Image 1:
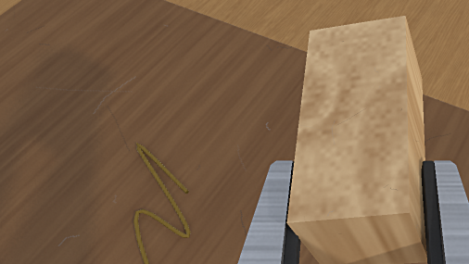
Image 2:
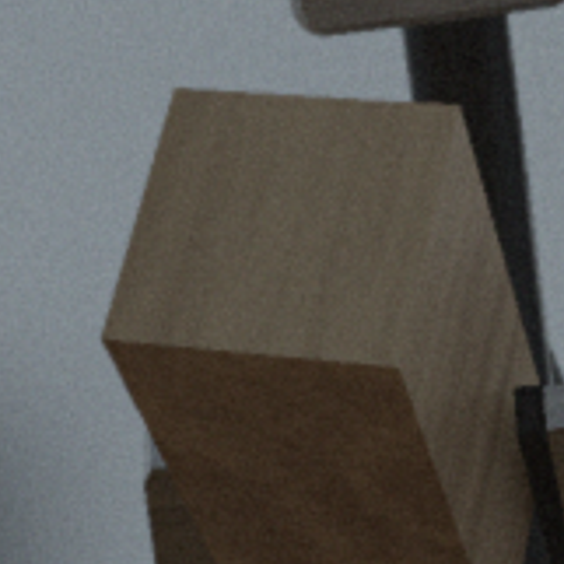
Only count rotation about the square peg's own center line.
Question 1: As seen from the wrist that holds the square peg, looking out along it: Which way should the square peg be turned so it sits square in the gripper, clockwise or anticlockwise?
Clockwise
